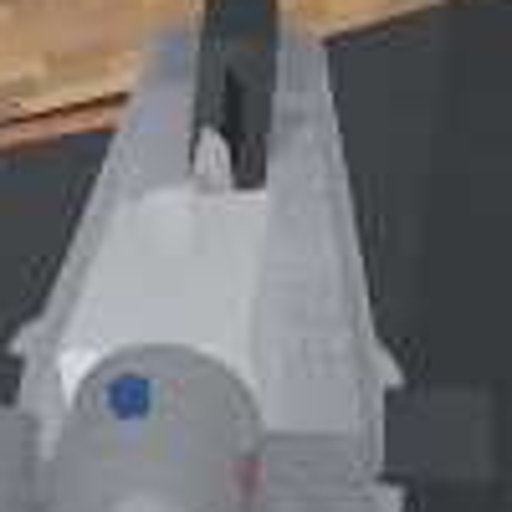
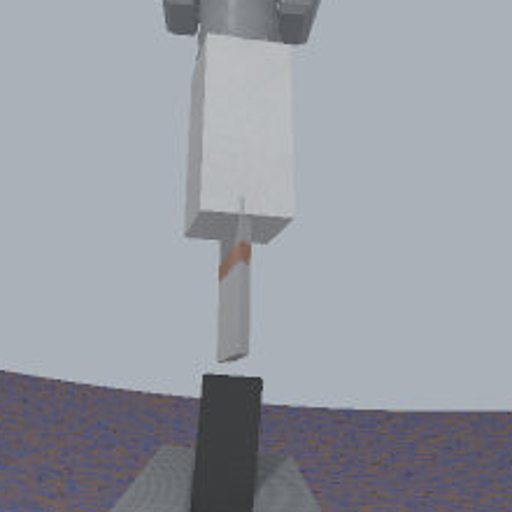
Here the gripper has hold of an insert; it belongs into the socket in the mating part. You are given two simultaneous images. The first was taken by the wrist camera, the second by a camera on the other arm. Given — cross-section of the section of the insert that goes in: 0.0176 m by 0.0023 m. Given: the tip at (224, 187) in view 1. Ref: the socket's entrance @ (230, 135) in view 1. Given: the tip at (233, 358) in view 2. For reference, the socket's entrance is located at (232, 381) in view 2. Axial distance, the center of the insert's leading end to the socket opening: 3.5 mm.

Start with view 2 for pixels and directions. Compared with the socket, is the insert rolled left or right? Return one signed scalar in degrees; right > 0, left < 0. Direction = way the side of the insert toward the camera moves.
12
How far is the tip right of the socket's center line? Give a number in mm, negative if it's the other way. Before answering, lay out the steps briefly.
Tip at (233, 358), socket at (232, 381)
Gap along the axis ≈ 3.5 mm
Pushed straight in, it lands at (232, 378)
Its miss has a component of 0.7 px left
Scale that way ≈ 5.85 px/mm
Offset = 0.7 / 5.85 = 0.1 mm
So: -0.1
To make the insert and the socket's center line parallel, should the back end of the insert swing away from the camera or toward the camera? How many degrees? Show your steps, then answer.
Tip at (233, 358)
50 mm back along its center line: (238, 95)
If it were straight, that would be at (252, 96)
The difference has a component of 0.3 px toward the camera
At about 2.46 px/mm, that's 0.3 / 2.46 = 0.1 mm
Its back end leans asin(0.1 / 50) = 0° that way
So: 0°
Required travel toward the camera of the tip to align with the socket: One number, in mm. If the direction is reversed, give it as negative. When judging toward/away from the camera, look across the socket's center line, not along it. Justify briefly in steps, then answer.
View 2: tip at (233, 358), socket at (232, 381)
View 1: tip at (224, 187), socket at (230, 135)
Let g be the gap along the axis, d the offset away from view 2's camera, and s the offset to the right in view 2
s ≈ -0.1 mm
In view 2 it looks 3.9 mm out along the axis: 1.0 g - 0.08 d = 3.9
In view 1 it looks 6.5 mm out along the axis: 0.35 g - 0.94 d + 0.01 s = 6.5
Solving: g = 3.4 mm, d = -5.6 mm
So: -5.6
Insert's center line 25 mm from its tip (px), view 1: (204, 274)
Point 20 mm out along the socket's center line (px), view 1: (225, 196)
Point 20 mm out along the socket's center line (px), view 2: (241, 272)
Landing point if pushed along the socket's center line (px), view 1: (225, 177)
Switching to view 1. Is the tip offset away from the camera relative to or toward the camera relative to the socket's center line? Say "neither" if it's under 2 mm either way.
Away
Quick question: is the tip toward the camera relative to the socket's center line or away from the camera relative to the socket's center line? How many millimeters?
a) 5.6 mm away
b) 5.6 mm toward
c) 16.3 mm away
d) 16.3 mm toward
a
